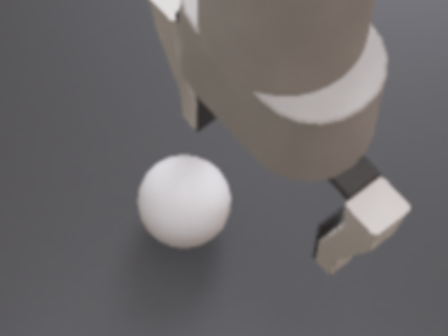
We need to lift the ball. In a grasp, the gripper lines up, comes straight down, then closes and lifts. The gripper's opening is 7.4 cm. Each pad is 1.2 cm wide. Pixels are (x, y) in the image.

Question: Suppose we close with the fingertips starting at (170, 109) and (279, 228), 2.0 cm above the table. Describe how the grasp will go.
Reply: It slips out as the fingers close.
